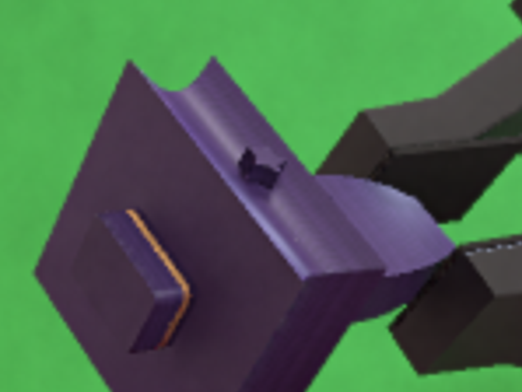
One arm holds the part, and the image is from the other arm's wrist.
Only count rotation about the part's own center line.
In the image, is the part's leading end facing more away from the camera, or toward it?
toward
